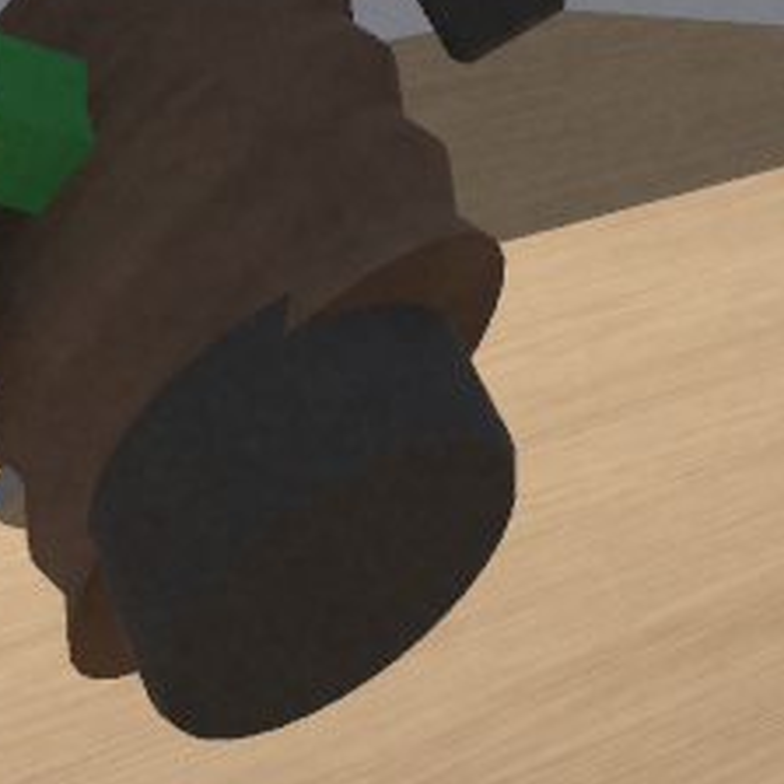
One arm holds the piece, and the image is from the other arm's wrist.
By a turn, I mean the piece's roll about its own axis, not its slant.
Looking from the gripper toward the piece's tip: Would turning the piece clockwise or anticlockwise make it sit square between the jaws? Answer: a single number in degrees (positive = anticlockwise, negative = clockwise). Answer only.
27

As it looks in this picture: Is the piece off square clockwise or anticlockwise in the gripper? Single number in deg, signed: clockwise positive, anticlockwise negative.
-27

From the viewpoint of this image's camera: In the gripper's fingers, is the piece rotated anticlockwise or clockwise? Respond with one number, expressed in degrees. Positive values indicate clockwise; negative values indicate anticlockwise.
-27

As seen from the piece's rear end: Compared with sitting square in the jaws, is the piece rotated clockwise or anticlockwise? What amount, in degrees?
Clockwise, 27 degrees
